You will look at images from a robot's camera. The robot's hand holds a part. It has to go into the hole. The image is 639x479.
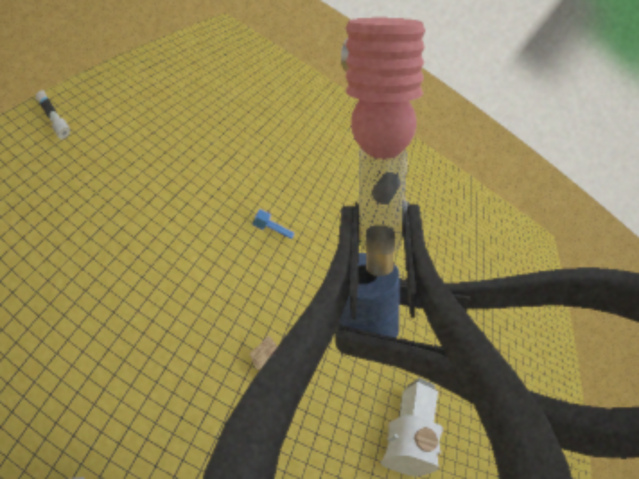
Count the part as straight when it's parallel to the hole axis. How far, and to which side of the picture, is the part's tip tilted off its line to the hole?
3° to the left
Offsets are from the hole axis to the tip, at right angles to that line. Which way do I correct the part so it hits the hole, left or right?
left
